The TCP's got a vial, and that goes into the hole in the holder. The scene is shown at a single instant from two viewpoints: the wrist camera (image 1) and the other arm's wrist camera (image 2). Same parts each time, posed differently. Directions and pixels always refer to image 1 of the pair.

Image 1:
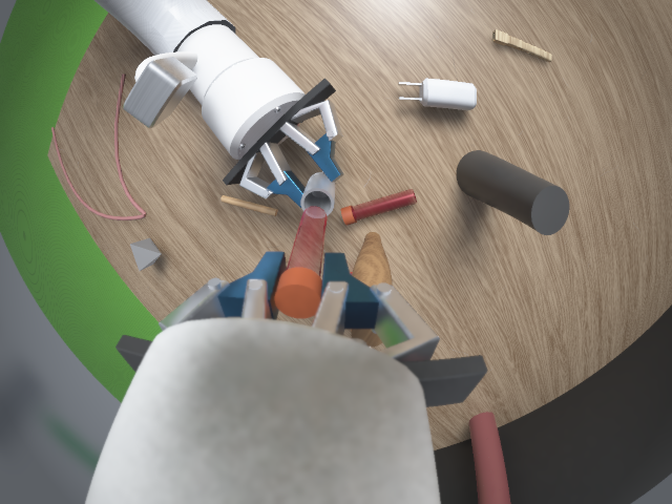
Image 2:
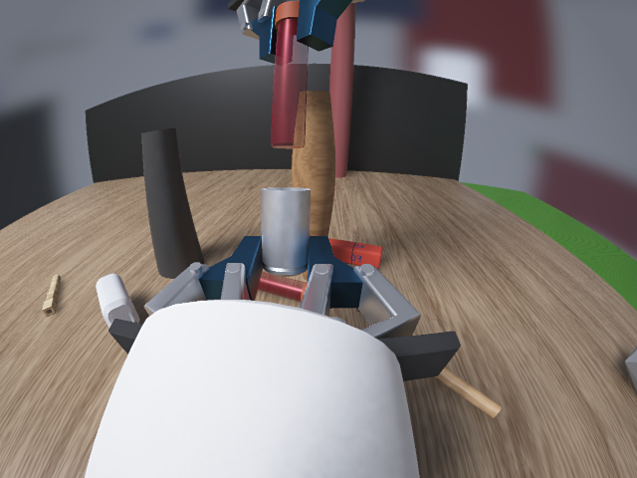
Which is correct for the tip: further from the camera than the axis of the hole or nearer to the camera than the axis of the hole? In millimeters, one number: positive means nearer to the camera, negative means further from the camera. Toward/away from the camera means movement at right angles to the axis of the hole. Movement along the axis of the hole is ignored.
-1
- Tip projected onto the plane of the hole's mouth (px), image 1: [317, 204]

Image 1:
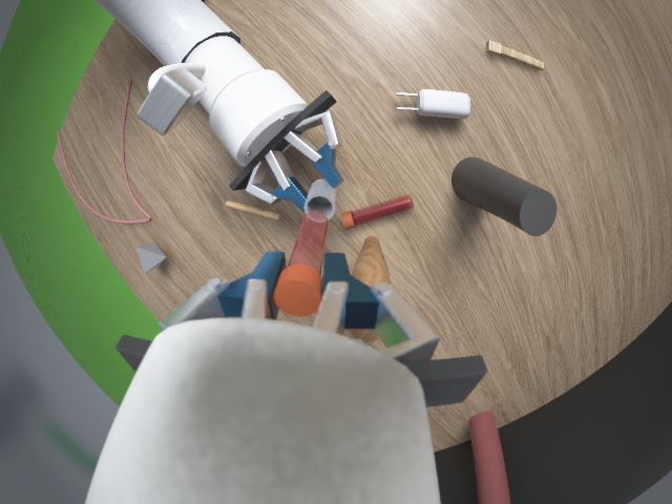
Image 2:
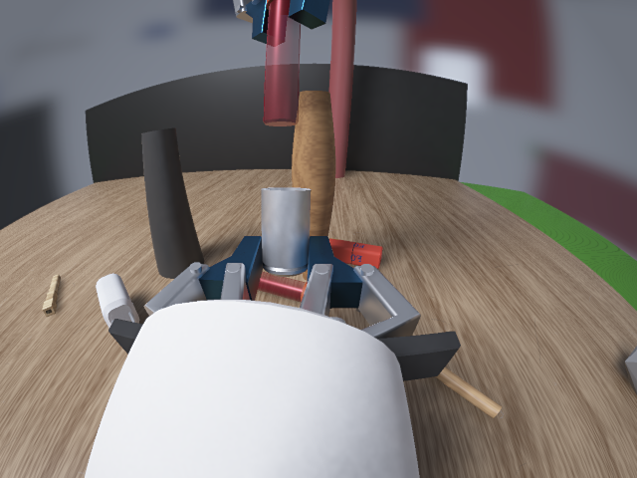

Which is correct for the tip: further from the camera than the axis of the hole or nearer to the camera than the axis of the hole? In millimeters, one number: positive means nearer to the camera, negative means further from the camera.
3
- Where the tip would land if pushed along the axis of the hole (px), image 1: [319, 203]
